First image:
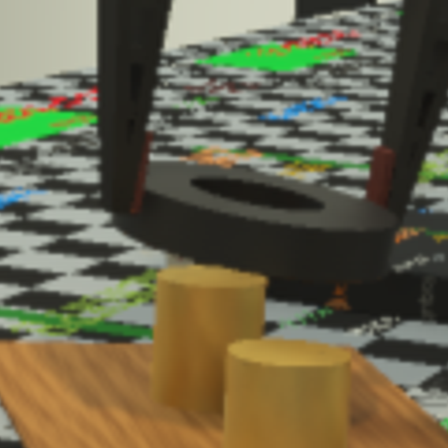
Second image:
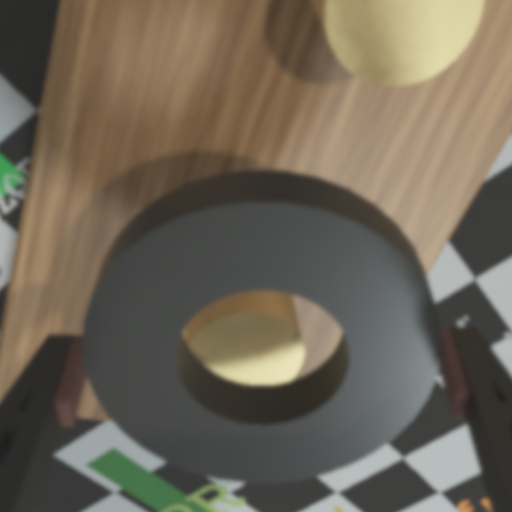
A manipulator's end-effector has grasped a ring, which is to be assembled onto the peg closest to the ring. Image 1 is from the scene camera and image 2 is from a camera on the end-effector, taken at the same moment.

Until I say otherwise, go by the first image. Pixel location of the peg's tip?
(211, 276)

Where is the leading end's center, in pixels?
(248, 245)

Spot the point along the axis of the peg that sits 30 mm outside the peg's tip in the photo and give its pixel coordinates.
(218, 125)

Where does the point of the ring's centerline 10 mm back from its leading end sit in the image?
(257, 194)

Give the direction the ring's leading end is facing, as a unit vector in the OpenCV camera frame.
[-0.17, 0.98, 0.06]

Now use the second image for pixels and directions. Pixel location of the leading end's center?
(262, 323)

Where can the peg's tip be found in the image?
(246, 357)

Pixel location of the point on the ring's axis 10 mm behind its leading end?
(262, 362)

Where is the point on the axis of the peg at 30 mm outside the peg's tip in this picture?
(262, 489)

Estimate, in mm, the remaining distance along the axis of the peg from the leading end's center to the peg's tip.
9.3 mm

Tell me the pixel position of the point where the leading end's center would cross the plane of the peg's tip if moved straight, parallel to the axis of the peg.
(256, 287)

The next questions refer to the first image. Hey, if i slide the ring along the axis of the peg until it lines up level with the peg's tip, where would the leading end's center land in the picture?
(246, 293)

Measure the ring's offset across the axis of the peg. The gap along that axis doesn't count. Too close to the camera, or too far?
Too close.

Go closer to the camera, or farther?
Farther.

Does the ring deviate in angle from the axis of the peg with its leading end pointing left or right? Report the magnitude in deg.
left, 7°
